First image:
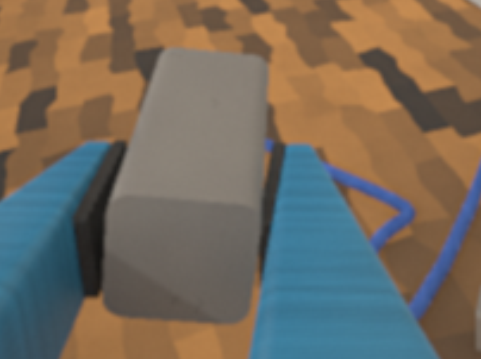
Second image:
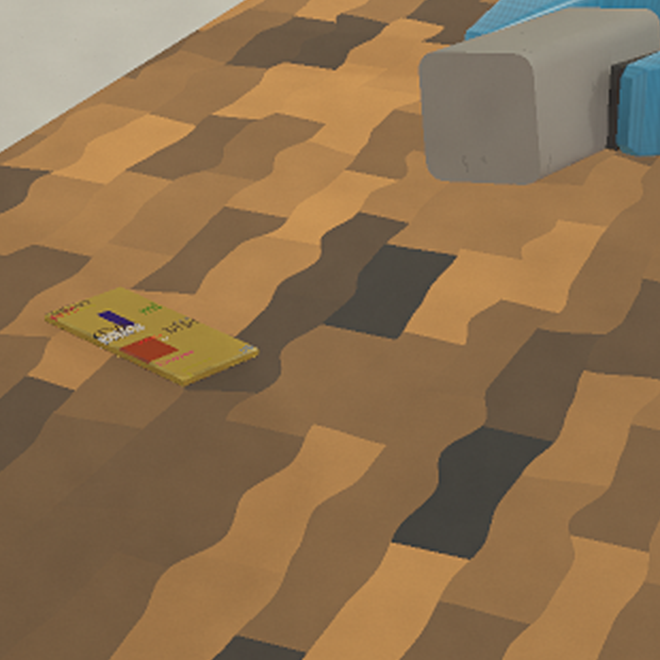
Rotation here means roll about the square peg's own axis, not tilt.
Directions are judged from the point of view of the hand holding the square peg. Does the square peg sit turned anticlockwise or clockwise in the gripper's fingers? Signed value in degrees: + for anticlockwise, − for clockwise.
-8.5
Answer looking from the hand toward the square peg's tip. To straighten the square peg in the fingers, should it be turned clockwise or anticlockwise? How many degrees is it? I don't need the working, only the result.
8.5 degrees anticlockwise
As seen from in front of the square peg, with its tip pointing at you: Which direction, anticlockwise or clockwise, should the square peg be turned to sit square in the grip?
Clockwise
